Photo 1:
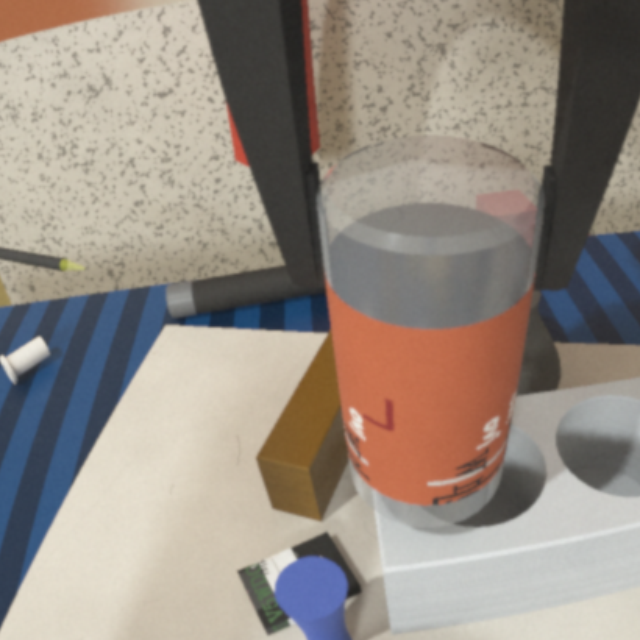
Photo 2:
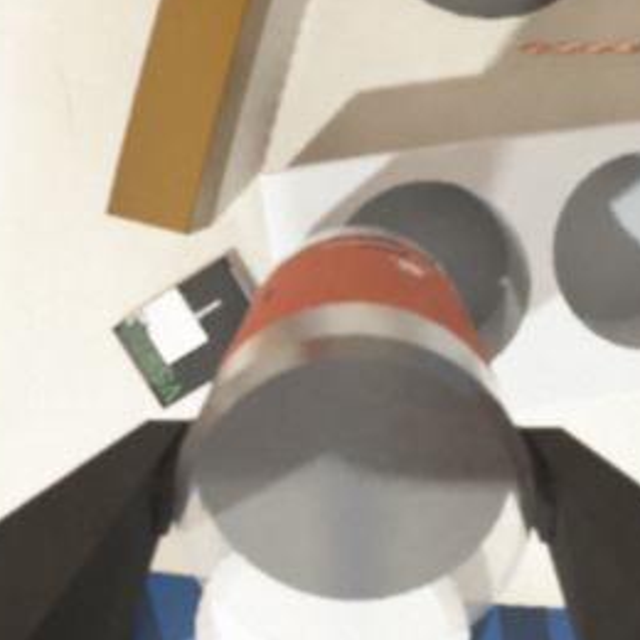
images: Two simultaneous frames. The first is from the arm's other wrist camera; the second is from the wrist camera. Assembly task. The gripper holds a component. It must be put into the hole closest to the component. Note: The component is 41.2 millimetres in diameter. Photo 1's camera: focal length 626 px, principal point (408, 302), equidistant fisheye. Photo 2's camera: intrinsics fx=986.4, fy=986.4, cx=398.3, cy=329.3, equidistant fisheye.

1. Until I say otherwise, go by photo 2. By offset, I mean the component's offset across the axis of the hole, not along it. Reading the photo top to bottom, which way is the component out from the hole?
Toward the bottom
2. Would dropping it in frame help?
No
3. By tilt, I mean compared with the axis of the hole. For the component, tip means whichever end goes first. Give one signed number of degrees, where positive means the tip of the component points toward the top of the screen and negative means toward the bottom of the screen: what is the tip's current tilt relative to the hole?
4
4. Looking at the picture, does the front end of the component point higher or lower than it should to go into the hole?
higher
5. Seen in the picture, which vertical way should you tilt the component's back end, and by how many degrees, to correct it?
Up, 4°
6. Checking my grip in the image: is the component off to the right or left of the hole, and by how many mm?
Left, 14.4 mm
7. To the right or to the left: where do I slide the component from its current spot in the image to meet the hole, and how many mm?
To the right, 14.4 mm
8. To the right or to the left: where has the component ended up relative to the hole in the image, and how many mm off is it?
To the left, 14.4 mm
